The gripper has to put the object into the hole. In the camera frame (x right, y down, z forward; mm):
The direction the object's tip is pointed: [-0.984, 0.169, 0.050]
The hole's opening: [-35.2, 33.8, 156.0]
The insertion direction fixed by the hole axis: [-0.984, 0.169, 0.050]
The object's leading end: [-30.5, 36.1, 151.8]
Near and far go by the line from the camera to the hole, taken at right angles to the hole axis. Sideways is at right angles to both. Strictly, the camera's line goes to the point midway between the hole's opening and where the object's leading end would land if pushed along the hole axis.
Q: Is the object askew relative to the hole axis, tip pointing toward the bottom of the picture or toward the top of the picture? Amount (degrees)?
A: 0.0°
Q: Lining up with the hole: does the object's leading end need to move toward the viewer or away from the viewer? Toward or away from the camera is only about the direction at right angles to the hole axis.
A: Away
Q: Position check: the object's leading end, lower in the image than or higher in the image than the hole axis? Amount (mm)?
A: 3.8 mm lower
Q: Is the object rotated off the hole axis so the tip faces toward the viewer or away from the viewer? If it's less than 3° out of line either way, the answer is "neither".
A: neither
